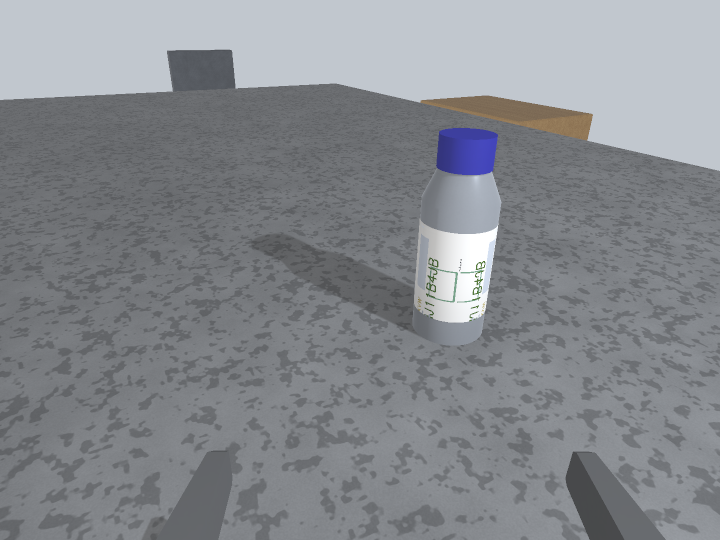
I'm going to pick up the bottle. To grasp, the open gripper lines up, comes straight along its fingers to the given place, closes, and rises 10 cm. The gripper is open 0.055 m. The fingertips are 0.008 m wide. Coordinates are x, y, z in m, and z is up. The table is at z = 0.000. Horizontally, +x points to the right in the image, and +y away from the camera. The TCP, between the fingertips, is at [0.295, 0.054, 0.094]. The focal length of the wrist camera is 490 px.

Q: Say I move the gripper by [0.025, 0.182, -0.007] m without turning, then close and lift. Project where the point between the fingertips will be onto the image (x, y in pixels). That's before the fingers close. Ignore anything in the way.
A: [423, 182]

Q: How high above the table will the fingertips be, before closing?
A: 0.087 m

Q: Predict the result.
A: A finger hits the bottle on the way in.

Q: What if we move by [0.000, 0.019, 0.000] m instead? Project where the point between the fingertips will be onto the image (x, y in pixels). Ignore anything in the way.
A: [393, 387]

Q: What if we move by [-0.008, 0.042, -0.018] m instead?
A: [352, 383]

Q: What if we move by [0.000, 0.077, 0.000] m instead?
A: [381, 259]

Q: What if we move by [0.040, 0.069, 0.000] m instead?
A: [523, 272]
